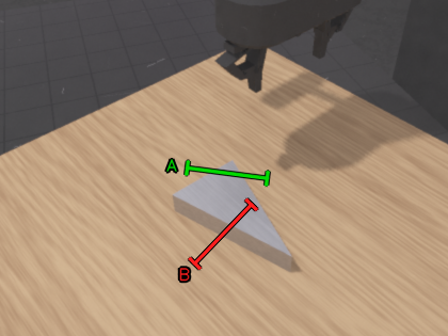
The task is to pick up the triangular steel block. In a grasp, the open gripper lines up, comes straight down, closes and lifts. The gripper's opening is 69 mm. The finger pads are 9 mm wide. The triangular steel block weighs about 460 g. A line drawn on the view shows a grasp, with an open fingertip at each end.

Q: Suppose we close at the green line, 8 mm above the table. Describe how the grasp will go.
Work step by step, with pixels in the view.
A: Open fingertips: [187, 167] and [267, 178]
Way in: clear.
The fingers overlap it by 11 mm from their tips.
They meet a corner or a slope.
That's too steep for friction to hold.
Answer: It slips out as the fingers close.
